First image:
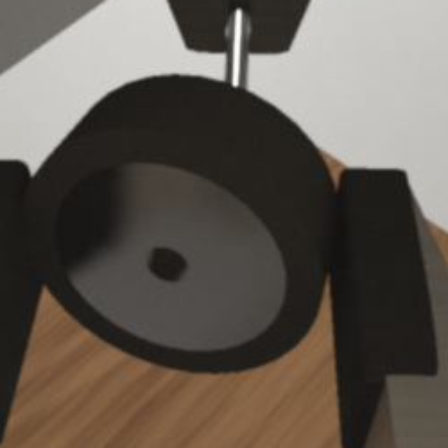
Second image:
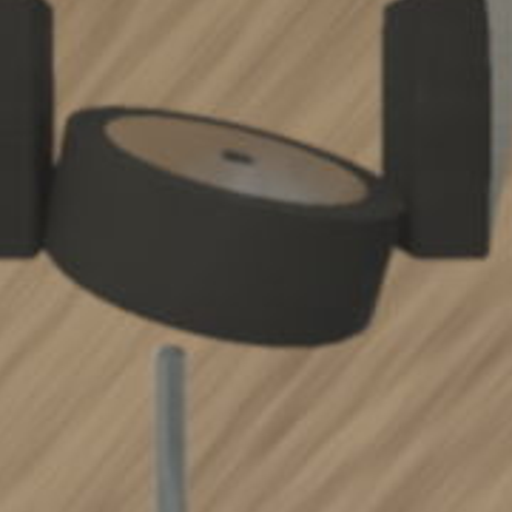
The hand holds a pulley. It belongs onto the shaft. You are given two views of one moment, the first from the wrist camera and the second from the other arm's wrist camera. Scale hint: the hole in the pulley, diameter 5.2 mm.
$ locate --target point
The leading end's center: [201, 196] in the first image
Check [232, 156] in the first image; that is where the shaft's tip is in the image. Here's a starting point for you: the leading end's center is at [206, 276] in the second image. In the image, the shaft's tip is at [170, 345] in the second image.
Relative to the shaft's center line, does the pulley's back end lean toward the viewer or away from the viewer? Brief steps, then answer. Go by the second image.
If it were straight, the pulley would be seen about 82° from end-on
It's seen about 71° from end-on
Its back end leans 82 - 71 = 11° toward the viewer, so its leading end points away from the viewer
Answer: Toward
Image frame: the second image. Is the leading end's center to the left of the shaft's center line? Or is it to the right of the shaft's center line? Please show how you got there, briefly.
Leading end at [206, 276], shaft at [170, 345]
Gap along the axis ≈ 7.5 mm
Pushed straight on, it lands at [205, 345]
Its miss has a component of 35.3 px to the right
Scale that way ≈ 9.39 px/mm
Offset = 35.3 / 9.39 = 3.8 mm
Answer: Right
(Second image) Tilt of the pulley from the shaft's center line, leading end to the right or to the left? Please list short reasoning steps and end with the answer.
Leading end at [206, 276]
10 mm back along its center line: [228, 187]
If it were straight, that would be at [206, 182]
The difference has a component of 21.9 px to the right
At about 9.53 px/mm, that's 21.9 / 9.53 = 2.3 mm
Its back end leans asin(2.3 / 10) = 13° that way, so its leading end points to the left
Answer: Left
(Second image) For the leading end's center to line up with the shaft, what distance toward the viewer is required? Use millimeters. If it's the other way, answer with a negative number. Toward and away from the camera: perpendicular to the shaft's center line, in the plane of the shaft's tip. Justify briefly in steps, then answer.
The second image: leading end at [206, 276], shaft at [170, 345]
The first image: leading end at [201, 196], shaft at [232, 156]
Let g be the gap along the axis, d the offset away from the second image's camera, and s the offset to the right in the second image
s ≈ 3.8 mm
In the second image it looks 7.3 mm out along the axis: 0.98 g + 0.19 d = 7.3
In the first image it looks 5.4 mm out along the axis: 0.72 g + 0.69 d + 0.01 s = 5.4
Solving: g = 7.4 mm, d = 0.0 mm
Answer: 0.0
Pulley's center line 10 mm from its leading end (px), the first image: [176, 245]
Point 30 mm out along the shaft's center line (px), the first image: [222, 357]
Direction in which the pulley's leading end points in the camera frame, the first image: [0.24, -0.52, 0.82]
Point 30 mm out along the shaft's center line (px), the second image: [170, 63]
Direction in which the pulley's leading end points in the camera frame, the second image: [-0.23, 0.94, 0.24]
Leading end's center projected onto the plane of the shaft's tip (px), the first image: [205, 154]
